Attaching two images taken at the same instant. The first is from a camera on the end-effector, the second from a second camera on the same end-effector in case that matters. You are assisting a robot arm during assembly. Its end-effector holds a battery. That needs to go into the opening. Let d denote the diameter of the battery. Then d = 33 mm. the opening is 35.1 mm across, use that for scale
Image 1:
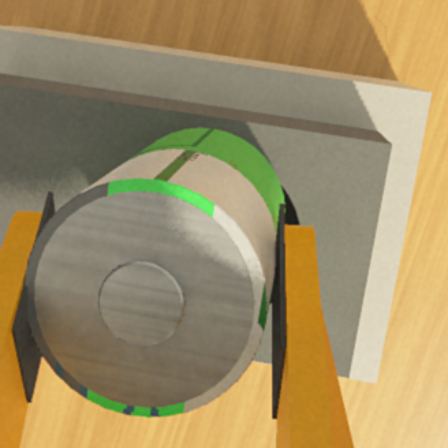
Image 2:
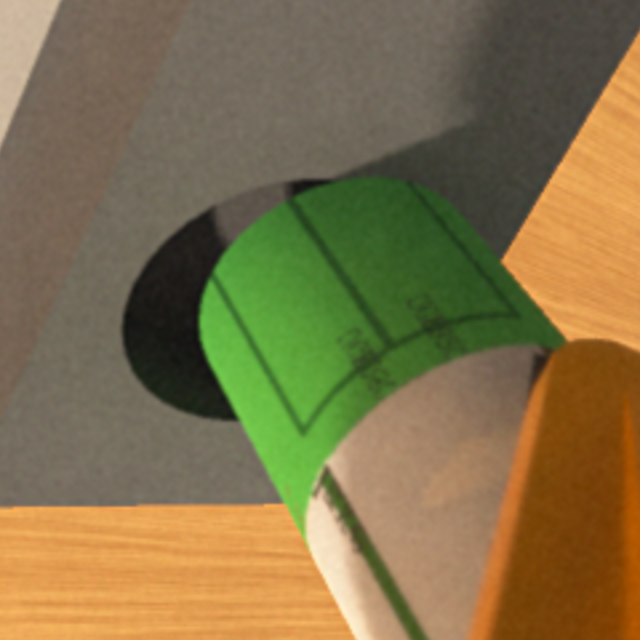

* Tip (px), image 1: (202, 209)
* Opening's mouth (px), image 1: (213, 239)
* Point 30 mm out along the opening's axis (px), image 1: (199, 278)
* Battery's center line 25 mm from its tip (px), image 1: (183, 238)
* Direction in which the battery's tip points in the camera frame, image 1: [0.16, -0.16, 0.97]
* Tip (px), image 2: (347, 297)
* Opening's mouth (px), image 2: (289, 307)
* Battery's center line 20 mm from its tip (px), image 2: (419, 402)
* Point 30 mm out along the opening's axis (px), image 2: (396, 487)
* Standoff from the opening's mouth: 0.001 m
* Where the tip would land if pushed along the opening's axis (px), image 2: (344, 293)
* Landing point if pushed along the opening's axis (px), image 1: (202, 209)
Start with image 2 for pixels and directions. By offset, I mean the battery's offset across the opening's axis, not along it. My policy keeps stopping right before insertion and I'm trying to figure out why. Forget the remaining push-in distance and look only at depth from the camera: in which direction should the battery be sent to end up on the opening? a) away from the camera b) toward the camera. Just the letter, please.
b
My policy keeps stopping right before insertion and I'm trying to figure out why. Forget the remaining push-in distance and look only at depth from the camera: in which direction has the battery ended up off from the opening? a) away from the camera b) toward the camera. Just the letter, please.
a
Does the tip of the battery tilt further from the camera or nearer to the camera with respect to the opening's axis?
Further
